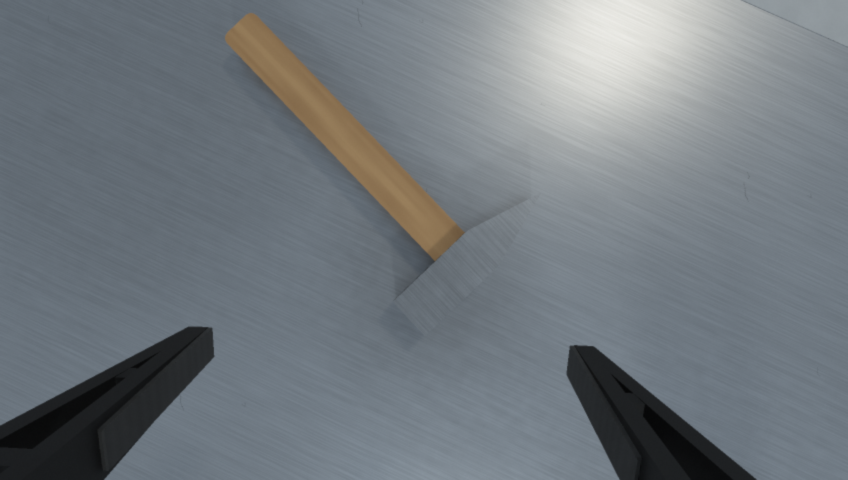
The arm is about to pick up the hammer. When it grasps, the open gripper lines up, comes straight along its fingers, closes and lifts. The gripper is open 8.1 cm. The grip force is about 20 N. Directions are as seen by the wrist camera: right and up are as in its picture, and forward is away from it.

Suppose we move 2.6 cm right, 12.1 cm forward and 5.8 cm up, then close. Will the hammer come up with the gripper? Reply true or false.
false

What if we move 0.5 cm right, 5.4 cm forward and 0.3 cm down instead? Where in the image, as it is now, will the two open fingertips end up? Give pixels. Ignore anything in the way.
(297, 316) and (537, 328)

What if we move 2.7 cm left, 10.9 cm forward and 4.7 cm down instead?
(257, 397) and (437, 406)

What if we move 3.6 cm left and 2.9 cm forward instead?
(132, 321) and (413, 335)

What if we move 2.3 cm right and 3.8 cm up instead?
(313, 176) and (668, 192)

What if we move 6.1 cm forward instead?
(286, 306) and (517, 317)

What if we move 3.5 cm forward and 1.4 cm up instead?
(263, 272) and (533, 285)
